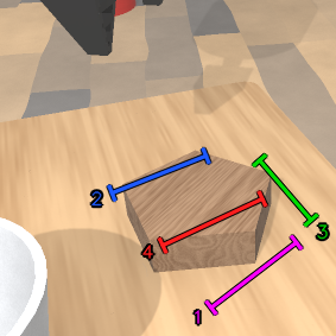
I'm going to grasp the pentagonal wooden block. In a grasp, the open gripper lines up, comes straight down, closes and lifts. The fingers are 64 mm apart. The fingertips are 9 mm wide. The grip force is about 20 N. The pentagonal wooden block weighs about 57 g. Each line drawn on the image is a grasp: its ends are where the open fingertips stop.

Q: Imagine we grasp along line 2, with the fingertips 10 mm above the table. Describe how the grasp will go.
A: A finger catches its edge, and pushes it aside.
